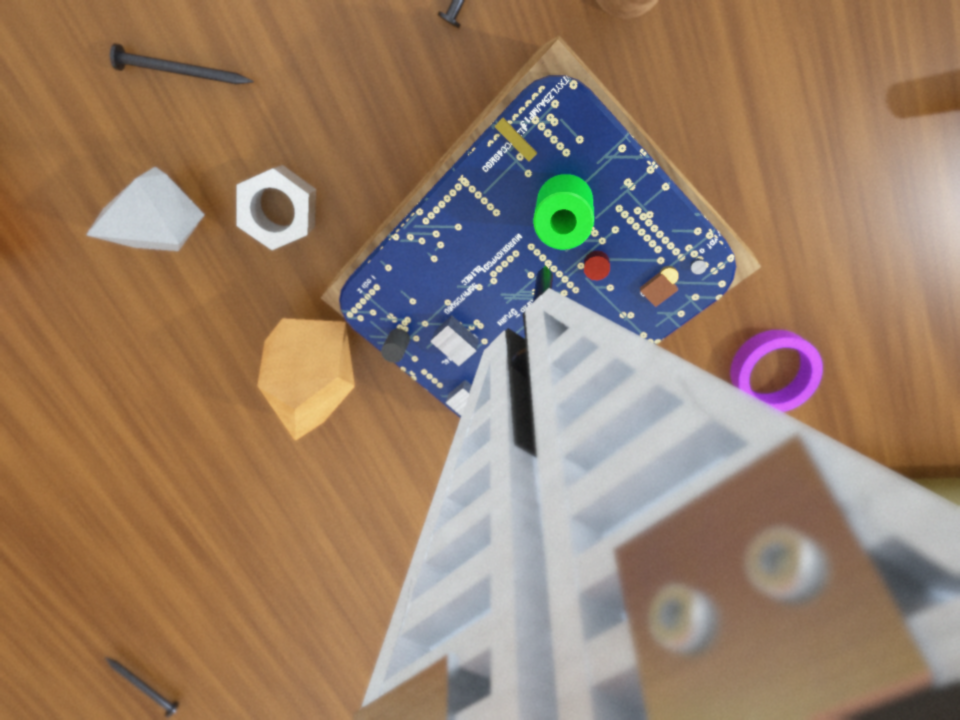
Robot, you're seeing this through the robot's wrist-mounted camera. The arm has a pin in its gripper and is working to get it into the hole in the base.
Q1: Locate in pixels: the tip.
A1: [545, 266]
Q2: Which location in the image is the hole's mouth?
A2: [563, 221]
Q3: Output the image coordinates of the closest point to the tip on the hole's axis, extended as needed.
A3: [560, 259]
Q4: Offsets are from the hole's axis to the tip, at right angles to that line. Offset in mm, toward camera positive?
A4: -1.6 mm
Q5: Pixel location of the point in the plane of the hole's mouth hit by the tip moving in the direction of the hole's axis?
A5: [550, 228]
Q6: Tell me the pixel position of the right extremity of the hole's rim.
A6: [576, 222]
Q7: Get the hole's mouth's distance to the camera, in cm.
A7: 13.6 cm
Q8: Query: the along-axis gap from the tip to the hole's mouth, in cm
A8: 1.97
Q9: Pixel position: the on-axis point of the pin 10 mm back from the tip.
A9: [543, 290]
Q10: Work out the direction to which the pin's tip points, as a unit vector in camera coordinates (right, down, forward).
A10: [0.14, -0.52, 0.84]
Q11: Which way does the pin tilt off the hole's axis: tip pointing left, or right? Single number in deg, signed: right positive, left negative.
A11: 0
